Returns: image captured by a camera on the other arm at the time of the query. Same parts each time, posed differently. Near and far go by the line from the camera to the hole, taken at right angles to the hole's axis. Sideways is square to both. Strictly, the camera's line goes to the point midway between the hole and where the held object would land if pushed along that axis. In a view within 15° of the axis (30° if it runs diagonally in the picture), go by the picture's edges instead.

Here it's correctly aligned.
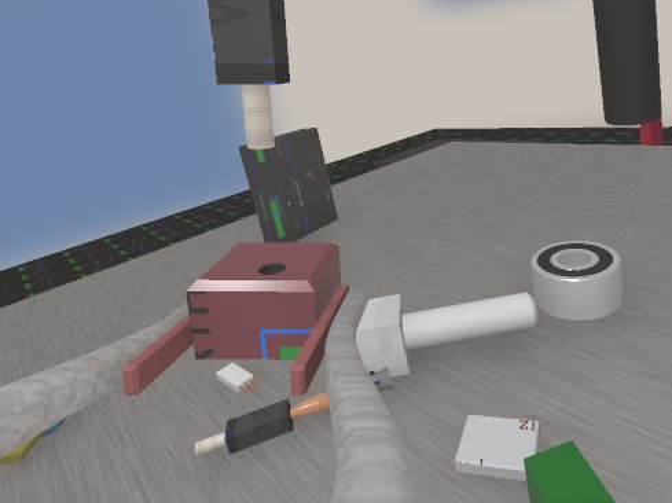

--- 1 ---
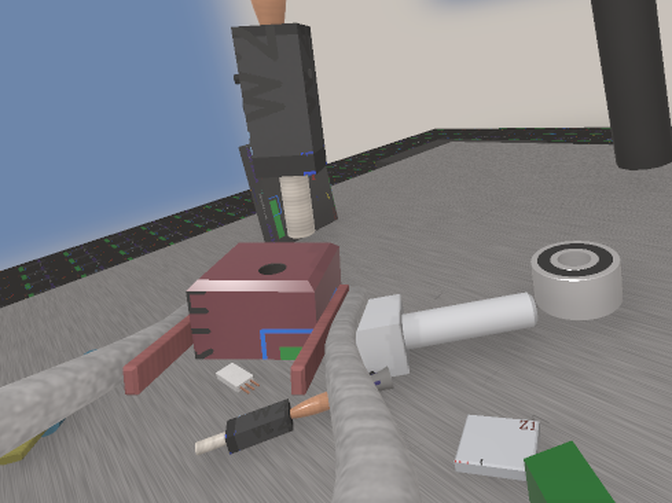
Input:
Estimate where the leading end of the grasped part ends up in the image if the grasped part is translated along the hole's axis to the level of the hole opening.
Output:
(305, 283)

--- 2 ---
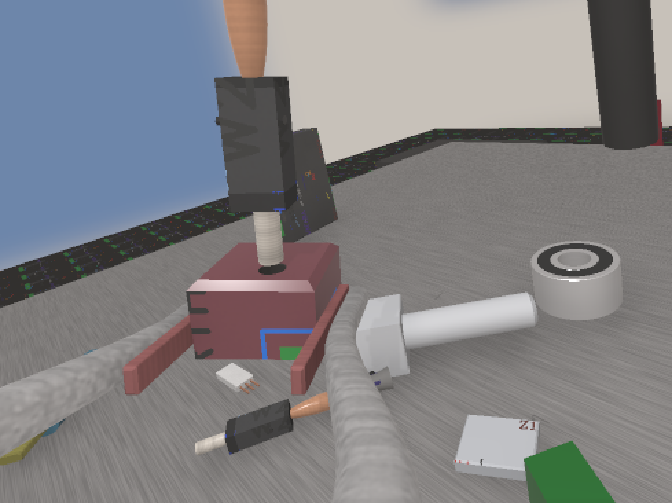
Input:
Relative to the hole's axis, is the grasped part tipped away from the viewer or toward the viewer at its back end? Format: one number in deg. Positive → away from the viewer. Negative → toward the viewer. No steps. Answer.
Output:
0
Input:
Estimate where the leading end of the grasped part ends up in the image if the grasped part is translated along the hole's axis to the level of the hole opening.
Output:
(272, 268)

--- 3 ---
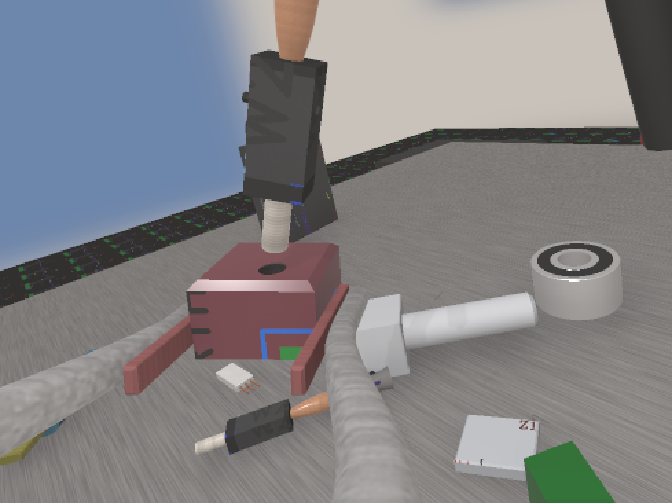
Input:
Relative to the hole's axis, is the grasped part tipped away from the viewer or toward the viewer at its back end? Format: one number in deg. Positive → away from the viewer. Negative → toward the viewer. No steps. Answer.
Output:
-11
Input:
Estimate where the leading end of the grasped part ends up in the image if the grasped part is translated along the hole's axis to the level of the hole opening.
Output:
(277, 274)

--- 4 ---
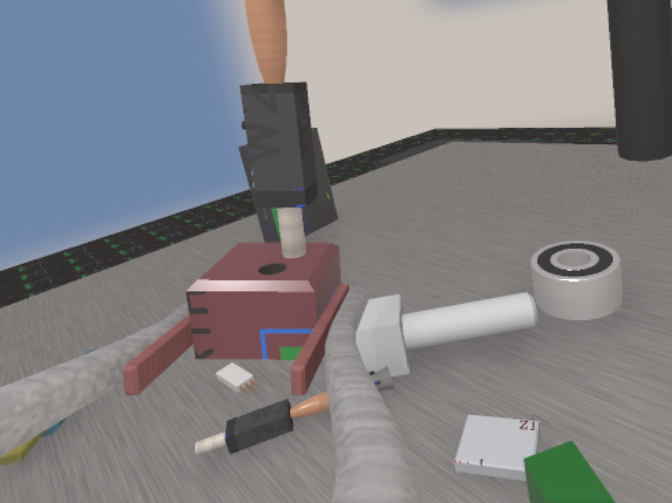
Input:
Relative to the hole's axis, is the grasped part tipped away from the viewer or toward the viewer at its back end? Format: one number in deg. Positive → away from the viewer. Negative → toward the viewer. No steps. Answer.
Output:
1
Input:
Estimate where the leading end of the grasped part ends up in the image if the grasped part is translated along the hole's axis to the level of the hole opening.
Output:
(294, 255)

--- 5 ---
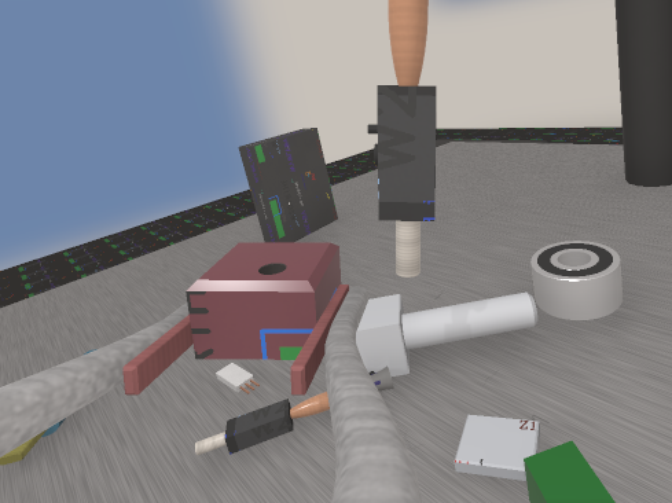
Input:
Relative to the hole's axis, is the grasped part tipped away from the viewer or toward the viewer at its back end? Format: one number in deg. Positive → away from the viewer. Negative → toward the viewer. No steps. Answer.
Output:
3
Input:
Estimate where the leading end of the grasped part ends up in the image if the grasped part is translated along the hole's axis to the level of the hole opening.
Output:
(407, 273)

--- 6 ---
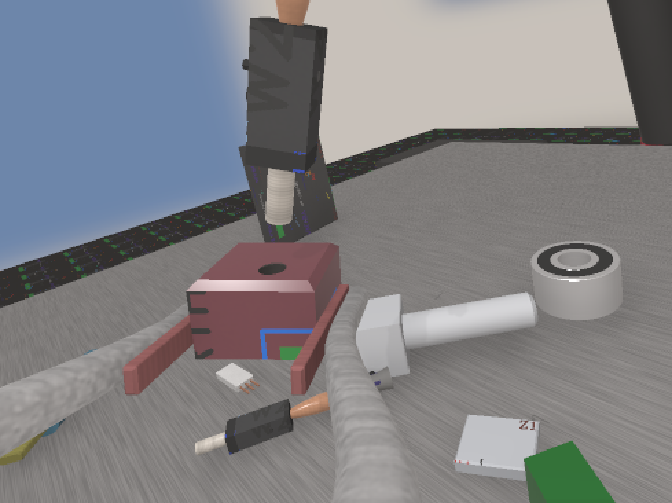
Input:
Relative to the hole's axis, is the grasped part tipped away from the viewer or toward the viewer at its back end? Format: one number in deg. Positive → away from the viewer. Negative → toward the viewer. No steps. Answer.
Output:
-10
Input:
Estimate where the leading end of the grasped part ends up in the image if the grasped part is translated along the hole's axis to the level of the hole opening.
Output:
(283, 273)

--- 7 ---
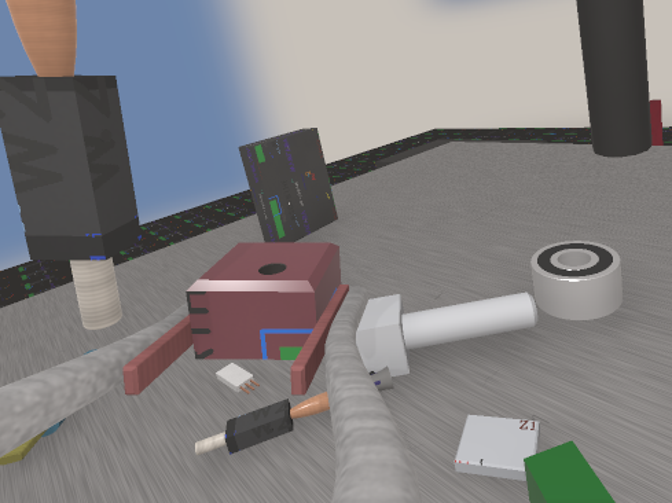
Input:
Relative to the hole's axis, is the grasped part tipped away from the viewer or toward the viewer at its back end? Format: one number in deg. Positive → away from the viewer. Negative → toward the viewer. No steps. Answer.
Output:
0
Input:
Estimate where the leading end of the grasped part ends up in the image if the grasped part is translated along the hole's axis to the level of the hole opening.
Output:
(106, 335)
